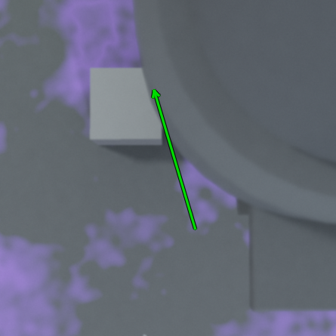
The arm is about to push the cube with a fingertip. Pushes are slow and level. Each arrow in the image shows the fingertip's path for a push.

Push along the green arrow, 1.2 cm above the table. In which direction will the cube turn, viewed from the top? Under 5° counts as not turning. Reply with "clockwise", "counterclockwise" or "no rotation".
counterclockwise

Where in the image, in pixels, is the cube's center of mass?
[128, 108]

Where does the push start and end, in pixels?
From [195, 228] to [154, 90]
